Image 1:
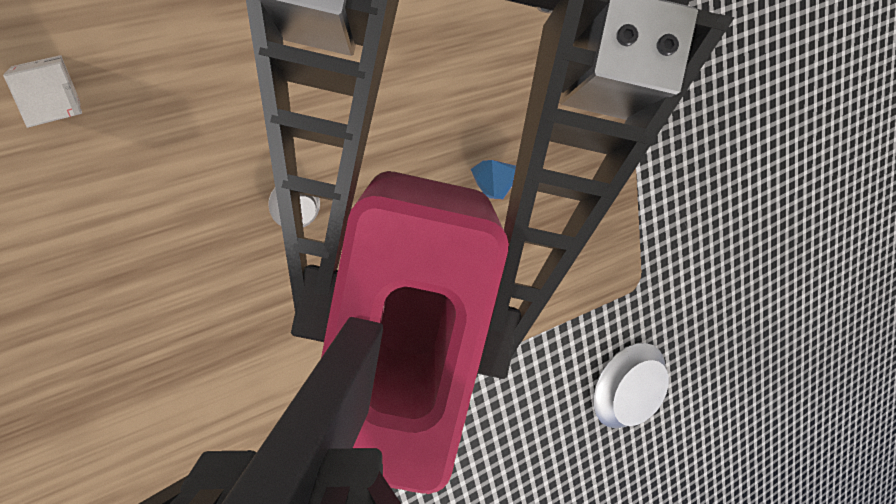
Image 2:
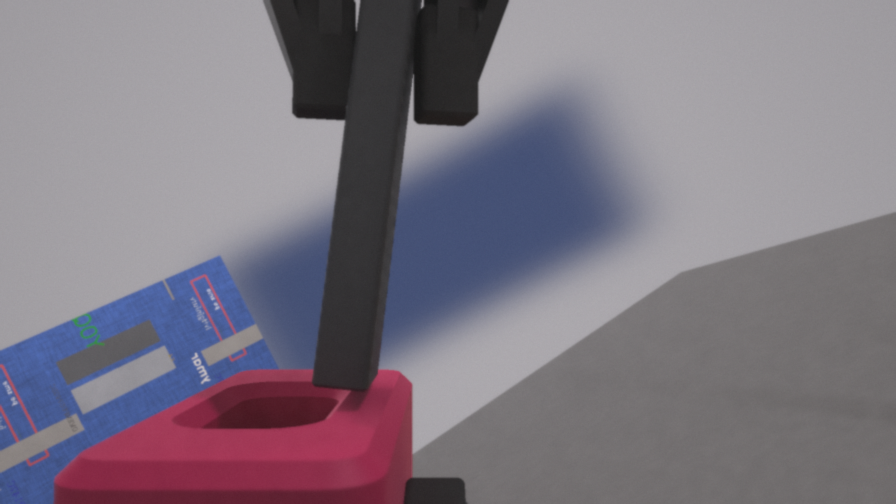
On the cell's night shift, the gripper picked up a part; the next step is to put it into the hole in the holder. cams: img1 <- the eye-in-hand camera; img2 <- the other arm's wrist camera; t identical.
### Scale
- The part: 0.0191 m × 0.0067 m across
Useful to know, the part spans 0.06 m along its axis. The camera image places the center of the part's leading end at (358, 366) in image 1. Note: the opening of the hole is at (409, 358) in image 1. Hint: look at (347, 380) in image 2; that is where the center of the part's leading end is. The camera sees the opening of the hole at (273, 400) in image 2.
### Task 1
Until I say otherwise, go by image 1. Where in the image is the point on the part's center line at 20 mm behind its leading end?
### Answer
(329, 420)
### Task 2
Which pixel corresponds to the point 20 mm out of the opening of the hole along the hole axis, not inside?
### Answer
(404, 406)
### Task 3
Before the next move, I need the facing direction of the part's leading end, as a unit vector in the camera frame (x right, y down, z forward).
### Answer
[0.11, -0.26, 0.96]
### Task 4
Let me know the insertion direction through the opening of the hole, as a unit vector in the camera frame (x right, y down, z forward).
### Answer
[-0.01, -0.23, 0.97]
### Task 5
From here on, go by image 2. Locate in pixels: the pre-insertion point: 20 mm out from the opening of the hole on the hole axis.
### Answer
(274, 242)
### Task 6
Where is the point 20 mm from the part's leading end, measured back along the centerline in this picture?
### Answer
(366, 229)
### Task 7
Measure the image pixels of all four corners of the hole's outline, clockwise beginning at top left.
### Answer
(177, 424), (248, 383), (343, 383), (306, 424)
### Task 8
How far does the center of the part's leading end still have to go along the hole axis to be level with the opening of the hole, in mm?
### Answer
2 mm
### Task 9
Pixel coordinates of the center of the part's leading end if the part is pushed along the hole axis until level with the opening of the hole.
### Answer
(347, 396)
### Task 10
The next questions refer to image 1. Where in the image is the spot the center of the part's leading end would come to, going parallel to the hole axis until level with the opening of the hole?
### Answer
(359, 361)
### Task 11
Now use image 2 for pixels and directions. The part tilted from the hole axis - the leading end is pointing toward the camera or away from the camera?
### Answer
toward
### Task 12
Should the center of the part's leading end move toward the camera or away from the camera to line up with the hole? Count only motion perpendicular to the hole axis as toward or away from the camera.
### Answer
toward
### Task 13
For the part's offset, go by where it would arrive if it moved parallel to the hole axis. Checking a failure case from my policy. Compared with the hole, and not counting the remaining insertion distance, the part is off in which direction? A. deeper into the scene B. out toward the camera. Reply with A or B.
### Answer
A
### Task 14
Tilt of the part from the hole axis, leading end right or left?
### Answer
left
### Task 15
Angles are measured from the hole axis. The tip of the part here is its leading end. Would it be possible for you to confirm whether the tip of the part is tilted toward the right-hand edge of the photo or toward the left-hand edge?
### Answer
It is tilted toward the left-hand edge.
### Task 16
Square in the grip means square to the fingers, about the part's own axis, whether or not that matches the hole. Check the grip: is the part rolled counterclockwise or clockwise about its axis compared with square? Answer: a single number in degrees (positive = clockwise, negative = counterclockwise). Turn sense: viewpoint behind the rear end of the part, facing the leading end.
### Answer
12
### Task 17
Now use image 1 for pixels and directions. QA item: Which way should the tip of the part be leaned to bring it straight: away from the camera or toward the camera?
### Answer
The tip should be leaned 3° away from the camera.
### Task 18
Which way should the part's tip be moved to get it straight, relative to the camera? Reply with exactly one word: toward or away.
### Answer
away
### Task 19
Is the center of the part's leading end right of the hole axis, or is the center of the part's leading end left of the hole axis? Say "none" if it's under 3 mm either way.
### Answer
left
